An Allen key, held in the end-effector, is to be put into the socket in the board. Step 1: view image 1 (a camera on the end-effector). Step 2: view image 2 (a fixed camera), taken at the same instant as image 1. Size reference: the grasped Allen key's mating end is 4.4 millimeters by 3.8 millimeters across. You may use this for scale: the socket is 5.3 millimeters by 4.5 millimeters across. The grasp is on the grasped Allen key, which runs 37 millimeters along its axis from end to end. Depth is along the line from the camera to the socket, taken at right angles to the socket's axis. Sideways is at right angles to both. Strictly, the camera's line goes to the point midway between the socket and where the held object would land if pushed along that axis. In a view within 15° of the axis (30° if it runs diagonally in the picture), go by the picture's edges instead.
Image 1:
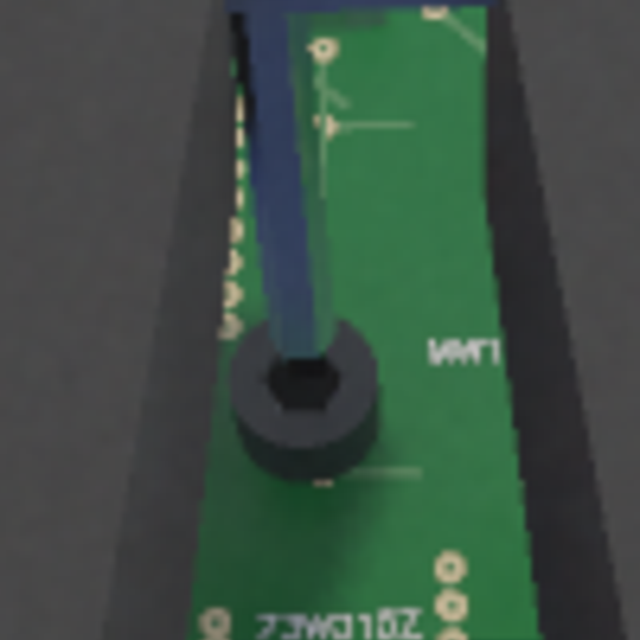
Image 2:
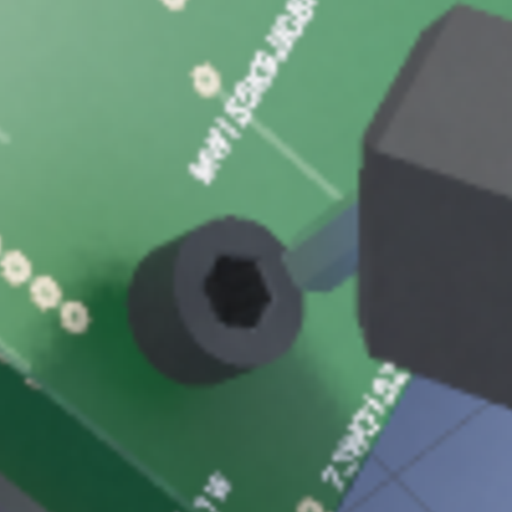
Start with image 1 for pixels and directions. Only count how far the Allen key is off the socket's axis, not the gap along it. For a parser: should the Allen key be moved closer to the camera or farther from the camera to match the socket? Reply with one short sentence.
It should be moved farther from the camera.
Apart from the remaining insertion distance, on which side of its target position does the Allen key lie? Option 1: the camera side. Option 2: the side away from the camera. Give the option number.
1
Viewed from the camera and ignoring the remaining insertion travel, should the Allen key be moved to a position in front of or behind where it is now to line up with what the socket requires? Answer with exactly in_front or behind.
behind
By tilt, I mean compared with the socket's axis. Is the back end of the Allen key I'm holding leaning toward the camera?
No.
